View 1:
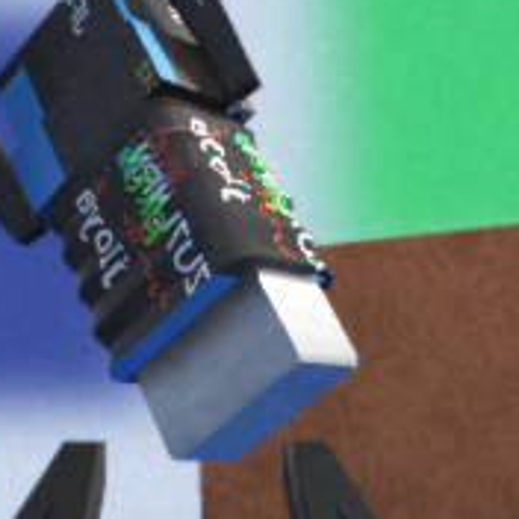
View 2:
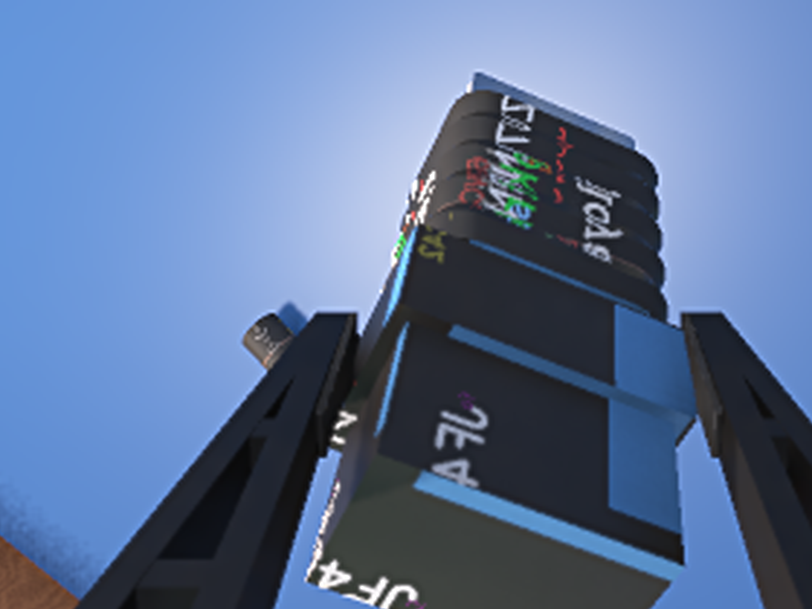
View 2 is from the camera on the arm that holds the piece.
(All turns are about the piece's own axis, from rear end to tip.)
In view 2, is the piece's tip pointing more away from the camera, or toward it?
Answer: away

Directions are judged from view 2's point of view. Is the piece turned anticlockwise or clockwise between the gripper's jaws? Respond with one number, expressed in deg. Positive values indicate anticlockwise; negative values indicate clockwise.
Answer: -24.2
